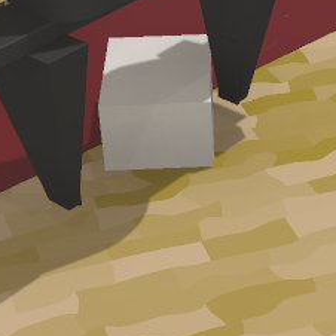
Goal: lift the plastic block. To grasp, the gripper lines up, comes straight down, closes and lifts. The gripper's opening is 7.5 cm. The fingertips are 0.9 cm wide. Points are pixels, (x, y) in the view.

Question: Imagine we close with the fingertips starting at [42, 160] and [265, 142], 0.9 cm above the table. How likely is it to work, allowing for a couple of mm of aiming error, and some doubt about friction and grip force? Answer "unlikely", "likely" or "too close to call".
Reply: too close to call
